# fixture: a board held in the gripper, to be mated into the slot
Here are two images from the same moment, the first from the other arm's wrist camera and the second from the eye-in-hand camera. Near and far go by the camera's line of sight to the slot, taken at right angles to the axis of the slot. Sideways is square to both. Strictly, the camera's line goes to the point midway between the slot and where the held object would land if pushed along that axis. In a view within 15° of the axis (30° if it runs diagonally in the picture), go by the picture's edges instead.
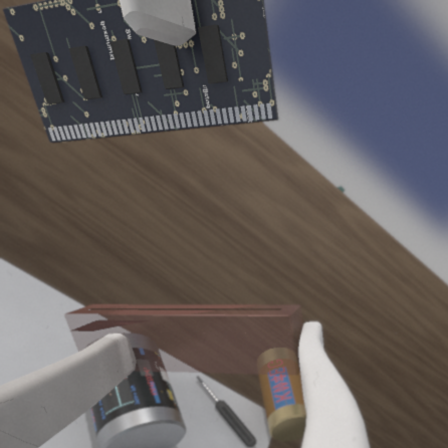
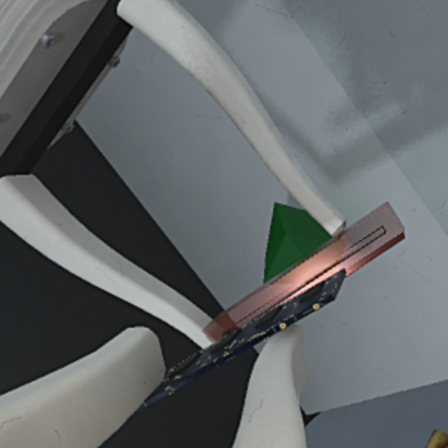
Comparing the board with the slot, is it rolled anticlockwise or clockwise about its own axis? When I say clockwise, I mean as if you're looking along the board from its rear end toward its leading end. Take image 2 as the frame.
Clockwise
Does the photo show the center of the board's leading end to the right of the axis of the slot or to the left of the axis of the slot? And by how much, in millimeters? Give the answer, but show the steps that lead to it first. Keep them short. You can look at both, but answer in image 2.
Leading end at [234, 334], slot at [300, 285]
Gap along the axis ≈ 58.0 mm
Pushed straight in, it lands at [275, 289]
Its miss has a component of 25.8 px to the left
Scale that way ≈ 2.5 px/mm
Offset = 25.8 / 2.5 = 10.3 mm
Answer: 10.3 mm left
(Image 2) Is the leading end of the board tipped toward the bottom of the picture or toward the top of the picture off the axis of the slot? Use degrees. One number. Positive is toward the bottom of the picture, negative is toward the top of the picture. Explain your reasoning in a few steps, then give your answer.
Leading end at [234, 334]
30 mm back along its center line: [201, 369]
If it were straight, that would be at [200, 371]
The difference has a component of 1.3 px toward the top of the picture
At about 3.72 px/mm, that's 1.3 / 3.72 = 0.3 mm
Its rear end leans asin(0.3 / 30) = 1° that way, so its leading end points toward the bottom of the picture
Answer: +1
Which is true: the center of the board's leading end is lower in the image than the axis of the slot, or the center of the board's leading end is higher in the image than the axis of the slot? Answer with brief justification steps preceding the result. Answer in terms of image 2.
Leading end at [234, 334], slot at [300, 285]
Gap along the axis ≈ 58.0 mm
Pushed straight in, it lands at [275, 289]
Its miss has a component of 3.5 px toward the bottom of the picture
Scale that way ≈ 2.47 px/mm
Offset = 3.5 / 2.47 = 1.4 mm
Answer: Lower
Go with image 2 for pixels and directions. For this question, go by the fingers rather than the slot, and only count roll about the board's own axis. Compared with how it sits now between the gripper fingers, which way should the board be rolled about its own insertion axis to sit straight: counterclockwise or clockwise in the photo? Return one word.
clockwise
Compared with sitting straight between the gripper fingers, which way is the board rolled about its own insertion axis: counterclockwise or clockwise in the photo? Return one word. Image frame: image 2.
counterclockwise
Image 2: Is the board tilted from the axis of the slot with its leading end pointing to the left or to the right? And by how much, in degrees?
1° left
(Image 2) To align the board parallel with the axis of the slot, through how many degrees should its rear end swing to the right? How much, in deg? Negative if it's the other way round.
-1
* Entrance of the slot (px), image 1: [182, 309]
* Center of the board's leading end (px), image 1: [157, 132]
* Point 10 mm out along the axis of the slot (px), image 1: [175, 283]
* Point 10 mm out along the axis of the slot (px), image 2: [296, 291]
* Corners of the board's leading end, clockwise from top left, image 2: [132, 389], [339, 270], [342, 275], [136, 393]
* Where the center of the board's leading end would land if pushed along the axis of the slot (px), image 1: [198, 312]
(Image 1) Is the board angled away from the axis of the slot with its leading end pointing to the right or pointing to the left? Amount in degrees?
1° right
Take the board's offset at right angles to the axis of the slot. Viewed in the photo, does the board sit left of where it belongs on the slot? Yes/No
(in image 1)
No
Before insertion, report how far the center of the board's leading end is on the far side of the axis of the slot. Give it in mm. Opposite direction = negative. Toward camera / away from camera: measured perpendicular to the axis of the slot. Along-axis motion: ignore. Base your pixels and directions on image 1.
-8.8
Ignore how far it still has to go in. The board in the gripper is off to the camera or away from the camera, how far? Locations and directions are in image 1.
To the camera, 8.8 mm.
